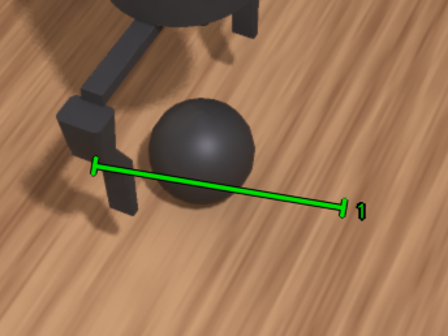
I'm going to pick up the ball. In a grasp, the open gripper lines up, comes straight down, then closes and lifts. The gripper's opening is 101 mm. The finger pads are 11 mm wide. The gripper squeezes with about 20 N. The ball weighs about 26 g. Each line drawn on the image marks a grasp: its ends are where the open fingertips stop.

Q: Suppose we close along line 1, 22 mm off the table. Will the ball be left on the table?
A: Yes.
